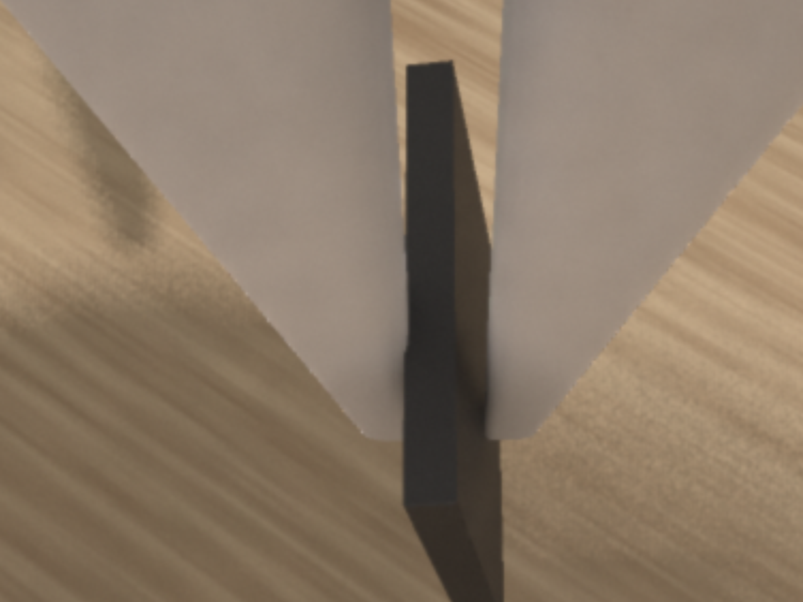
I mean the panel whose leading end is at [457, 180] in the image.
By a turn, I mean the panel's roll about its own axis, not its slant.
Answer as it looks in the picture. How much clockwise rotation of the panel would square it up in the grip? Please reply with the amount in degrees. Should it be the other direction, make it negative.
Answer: +8
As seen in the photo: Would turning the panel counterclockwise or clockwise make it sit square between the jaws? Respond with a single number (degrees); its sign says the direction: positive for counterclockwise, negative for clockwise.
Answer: -8
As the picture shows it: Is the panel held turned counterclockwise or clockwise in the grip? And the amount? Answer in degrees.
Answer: counterclockwise, 8°
